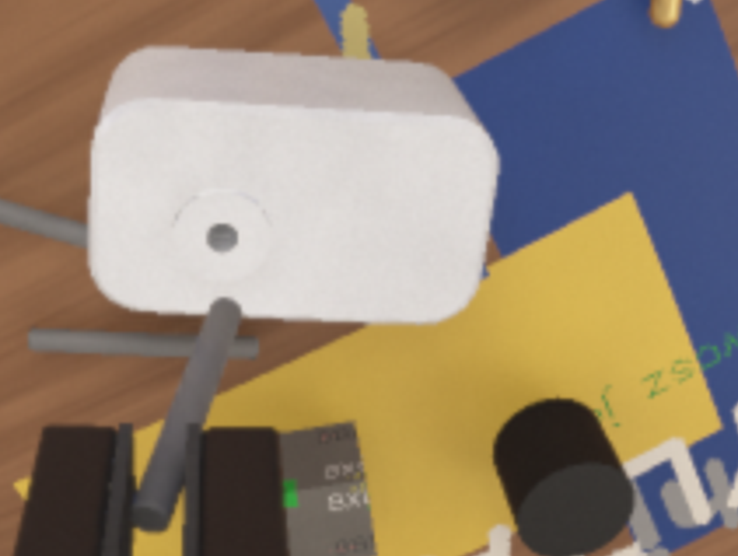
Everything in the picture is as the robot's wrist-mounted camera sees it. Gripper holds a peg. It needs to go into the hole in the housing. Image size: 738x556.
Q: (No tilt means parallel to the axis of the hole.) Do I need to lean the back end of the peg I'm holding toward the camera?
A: Yes.

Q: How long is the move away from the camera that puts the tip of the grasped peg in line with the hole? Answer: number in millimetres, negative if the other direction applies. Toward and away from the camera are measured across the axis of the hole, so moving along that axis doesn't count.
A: 1
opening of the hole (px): [222, 238]
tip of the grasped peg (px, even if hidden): [226, 310]
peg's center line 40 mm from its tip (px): [159, 491]
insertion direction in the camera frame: [0.00, -0.28, 0.96]
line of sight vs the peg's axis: 32°
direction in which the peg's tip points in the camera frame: [0.19, -0.31, 0.93]
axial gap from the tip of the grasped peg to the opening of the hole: 25 mm
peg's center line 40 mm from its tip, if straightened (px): [229, 487]
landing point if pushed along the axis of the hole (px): [225, 233]
